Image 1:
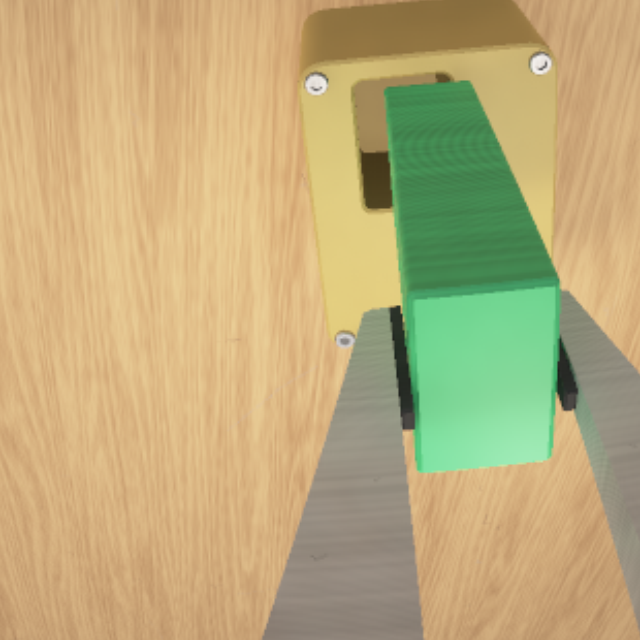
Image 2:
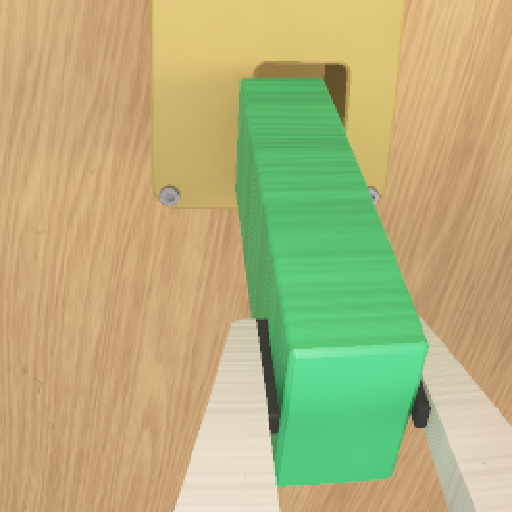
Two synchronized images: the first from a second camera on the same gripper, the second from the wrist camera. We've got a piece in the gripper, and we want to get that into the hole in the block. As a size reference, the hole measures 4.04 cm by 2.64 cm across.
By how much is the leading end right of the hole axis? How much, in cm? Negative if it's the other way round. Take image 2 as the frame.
-0.6
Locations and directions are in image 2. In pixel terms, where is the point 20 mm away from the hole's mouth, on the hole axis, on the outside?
(308, 159)
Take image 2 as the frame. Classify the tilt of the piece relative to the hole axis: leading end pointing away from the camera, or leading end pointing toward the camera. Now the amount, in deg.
6 degrees toward
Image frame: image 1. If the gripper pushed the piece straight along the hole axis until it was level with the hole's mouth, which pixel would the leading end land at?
(430, 142)
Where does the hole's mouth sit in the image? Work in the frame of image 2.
(299, 130)
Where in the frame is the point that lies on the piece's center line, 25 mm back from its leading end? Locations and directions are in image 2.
(289, 182)
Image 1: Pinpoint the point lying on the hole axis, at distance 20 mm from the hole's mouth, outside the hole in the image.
(413, 179)
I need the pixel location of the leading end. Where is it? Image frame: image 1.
(431, 148)
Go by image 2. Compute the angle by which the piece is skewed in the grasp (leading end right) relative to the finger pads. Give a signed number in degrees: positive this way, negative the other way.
-2
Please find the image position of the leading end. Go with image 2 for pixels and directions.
(278, 136)
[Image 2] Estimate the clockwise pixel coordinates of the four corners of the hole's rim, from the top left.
(257, 64), (348, 65), (337, 192), (251, 192)
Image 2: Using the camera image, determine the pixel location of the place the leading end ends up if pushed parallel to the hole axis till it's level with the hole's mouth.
(276, 131)
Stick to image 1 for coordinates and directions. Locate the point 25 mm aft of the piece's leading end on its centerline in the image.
(440, 184)
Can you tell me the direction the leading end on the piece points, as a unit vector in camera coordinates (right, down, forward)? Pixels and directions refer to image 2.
[-0.02, -0.46, 0.89]
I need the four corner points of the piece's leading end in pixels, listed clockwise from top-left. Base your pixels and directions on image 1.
(387, 89), (467, 82), (472, 203), (396, 209)
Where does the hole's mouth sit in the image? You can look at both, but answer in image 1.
(406, 145)
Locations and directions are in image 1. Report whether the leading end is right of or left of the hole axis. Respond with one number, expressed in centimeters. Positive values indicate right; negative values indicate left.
0.7
